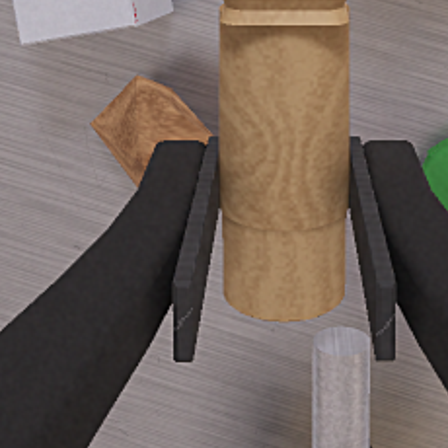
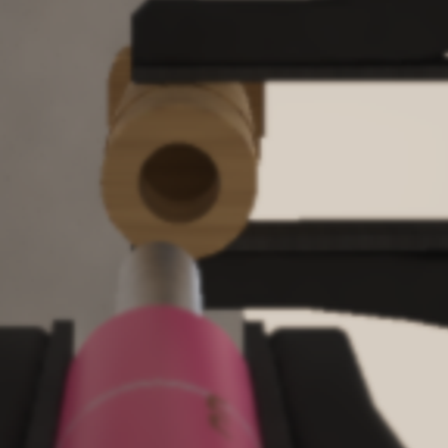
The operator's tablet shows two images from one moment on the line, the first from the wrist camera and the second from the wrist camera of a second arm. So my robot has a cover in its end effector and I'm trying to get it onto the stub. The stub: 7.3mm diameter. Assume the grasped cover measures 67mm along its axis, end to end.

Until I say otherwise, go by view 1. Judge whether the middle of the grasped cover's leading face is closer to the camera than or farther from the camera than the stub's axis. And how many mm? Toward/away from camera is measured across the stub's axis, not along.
closer, 2.2 mm
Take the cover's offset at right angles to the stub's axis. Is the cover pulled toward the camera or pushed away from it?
pulled
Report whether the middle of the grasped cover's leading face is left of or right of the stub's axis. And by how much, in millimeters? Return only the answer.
left, 7.2 mm
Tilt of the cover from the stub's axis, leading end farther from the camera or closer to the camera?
farther
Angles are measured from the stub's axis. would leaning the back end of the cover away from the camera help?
yes
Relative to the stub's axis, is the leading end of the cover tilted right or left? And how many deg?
left, 0.1°
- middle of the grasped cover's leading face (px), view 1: (284, 291)
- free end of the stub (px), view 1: (341, 340)
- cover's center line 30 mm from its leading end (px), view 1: (284, 56)
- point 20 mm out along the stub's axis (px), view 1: (343, 190)
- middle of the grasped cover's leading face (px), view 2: (179, 183)
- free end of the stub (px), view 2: (158, 280)
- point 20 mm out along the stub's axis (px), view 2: (158, 227)
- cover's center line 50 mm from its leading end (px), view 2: (186, 99)
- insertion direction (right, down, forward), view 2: [0.00, 0.17, -0.99]
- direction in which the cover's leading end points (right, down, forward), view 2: [-0.03, 0.16, -0.99]
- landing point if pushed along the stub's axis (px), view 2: (180, 201)
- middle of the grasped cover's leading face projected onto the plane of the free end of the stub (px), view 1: (284, 348)
